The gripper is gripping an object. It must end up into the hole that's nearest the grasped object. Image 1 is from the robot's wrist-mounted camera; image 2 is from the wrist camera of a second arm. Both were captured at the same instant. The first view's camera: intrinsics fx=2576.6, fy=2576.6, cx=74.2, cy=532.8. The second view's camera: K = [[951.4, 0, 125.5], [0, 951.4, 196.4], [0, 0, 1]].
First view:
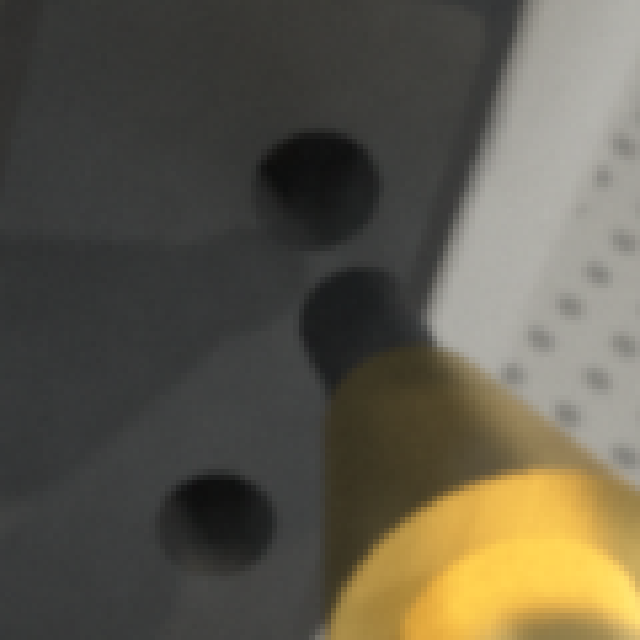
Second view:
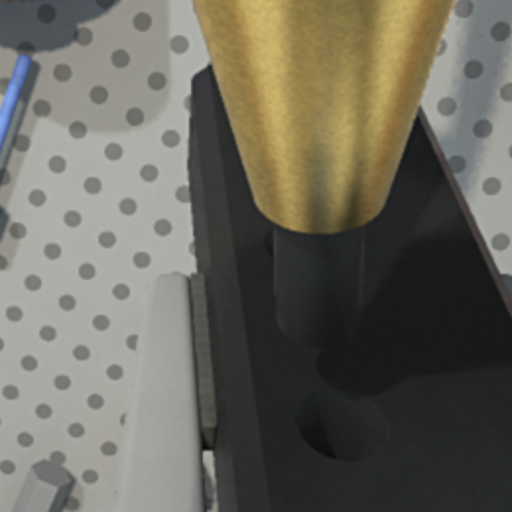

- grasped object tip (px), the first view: (355, 316)
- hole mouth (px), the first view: (315, 191)
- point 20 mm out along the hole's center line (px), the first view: (348, 321)
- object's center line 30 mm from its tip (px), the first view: (478, 561)
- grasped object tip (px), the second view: (317, 318)
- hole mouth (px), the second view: (342, 423)
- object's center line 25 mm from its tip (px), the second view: (320, 81)
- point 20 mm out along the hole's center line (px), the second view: (376, 261)
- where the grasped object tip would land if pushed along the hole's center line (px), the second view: (305, 390)
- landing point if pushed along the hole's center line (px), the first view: (339, 254)
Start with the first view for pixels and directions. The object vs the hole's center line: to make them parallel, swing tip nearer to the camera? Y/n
no
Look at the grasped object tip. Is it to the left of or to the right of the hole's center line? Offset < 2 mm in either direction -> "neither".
neither
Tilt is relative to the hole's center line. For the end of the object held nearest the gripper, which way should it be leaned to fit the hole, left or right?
left
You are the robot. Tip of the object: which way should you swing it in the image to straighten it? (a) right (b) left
a
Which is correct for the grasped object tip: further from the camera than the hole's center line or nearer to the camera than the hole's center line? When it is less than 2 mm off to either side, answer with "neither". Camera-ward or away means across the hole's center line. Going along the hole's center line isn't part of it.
further
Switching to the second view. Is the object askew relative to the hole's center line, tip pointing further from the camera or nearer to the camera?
further
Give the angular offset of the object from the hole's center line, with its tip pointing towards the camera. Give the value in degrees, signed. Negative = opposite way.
-2
